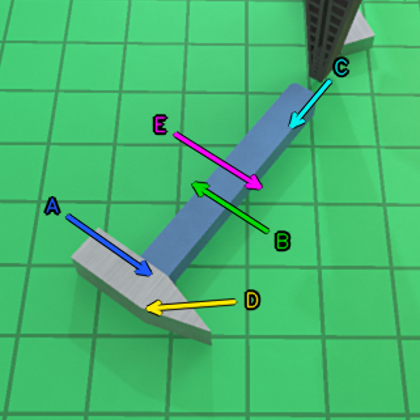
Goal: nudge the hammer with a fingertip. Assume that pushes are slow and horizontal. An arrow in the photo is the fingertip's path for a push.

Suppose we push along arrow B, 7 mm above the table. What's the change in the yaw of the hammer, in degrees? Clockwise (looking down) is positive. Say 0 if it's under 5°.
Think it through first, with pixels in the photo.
The push goes from (266, 230) to (195, 184).
In the photo, it goes mostly left.
The center of mass is at (146, 273).
The push's line passes above the center of mass.
Pushing left, above the center of mass, turns it counterclockwise.
Answer: -27
